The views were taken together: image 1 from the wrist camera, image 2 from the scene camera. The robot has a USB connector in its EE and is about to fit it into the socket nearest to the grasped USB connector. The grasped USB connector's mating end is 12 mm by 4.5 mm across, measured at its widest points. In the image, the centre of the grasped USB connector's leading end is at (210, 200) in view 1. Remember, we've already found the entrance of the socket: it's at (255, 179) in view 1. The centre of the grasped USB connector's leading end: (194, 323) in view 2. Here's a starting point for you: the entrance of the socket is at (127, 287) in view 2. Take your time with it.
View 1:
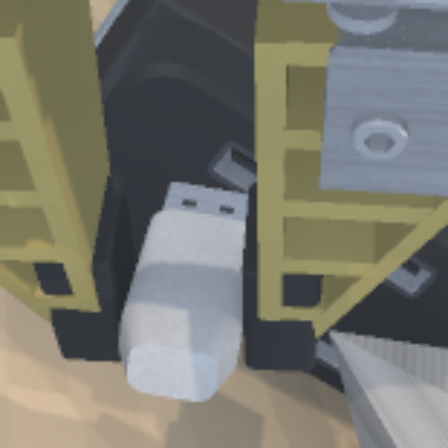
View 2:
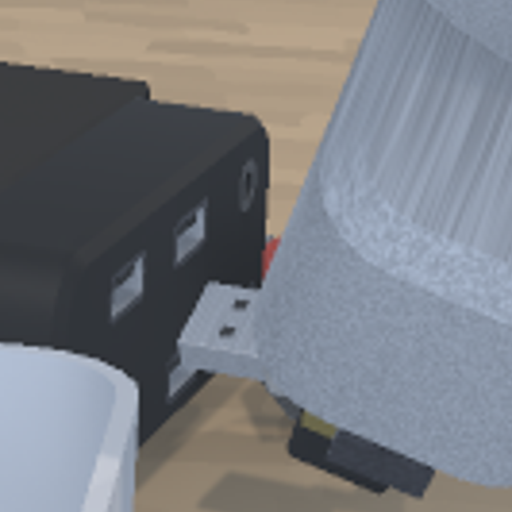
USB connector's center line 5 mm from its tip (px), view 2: (230, 330)
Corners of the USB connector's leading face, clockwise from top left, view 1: (171, 180), (253, 194), (248, 221), (167, 207)
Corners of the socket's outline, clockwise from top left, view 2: (113, 281), (143, 256), (141, 292), (111, 318)
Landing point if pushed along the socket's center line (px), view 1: (214, 163)
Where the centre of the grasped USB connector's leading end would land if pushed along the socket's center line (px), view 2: (110, 310)
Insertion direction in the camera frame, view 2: [-0.92, -0.13, 0.38]
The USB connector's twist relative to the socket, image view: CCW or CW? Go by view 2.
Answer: CCW
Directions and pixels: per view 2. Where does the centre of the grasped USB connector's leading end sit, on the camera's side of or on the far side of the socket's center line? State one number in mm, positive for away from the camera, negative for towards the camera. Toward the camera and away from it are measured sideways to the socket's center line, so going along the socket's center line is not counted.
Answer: -5.9
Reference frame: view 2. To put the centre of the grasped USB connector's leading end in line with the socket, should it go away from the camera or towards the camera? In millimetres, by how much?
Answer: Away, 5.9 mm
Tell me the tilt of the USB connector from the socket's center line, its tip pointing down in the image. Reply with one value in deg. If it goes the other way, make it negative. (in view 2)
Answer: -1
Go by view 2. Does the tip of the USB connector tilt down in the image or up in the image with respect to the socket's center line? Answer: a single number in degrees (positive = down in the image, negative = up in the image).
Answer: -1
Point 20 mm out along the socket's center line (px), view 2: (272, 309)
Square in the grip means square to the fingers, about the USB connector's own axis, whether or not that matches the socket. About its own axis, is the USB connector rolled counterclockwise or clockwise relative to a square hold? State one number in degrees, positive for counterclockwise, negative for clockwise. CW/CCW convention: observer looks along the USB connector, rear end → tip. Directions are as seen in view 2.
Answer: -8
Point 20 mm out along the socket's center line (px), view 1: (251, 249)
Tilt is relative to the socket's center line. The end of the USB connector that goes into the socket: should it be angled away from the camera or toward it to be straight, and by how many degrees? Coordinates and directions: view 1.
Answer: Toward the camera, 2°
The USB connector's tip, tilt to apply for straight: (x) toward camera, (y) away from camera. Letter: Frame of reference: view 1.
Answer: x
